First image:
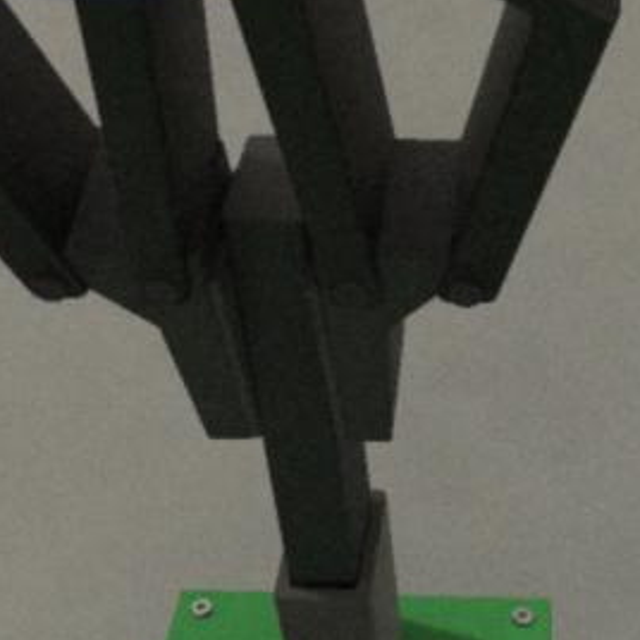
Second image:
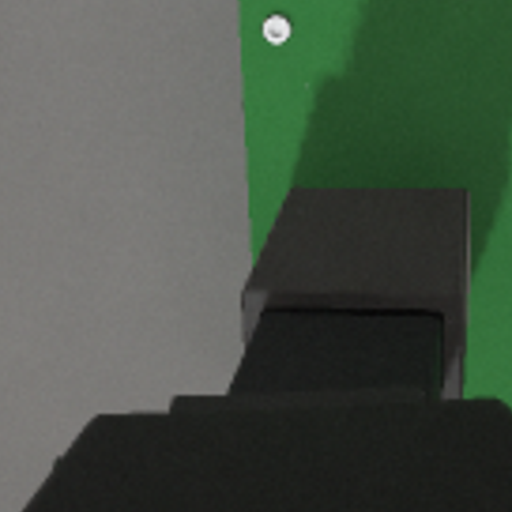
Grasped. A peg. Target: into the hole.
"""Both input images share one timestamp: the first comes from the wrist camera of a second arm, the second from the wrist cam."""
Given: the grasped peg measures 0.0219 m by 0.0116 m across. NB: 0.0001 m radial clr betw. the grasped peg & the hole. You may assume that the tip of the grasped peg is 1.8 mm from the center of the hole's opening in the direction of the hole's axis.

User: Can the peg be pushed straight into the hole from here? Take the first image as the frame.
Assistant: Yes. It's lined up and straight, so guide it straight in.
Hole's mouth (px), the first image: (331, 541)
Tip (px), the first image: (330, 534)
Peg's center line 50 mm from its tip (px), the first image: (294, 296)
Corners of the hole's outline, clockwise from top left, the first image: (307, 495), (373, 497), (357, 589), (287, 588)
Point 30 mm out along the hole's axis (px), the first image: (311, 409)
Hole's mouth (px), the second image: (352, 351)
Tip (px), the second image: (350, 358)
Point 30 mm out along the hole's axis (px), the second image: (318, 489)
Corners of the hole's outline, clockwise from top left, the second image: (259, 305), (444, 309), (444, 396), (264, 390)
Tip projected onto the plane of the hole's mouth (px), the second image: (352, 351)
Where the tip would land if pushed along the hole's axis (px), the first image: (331, 541)
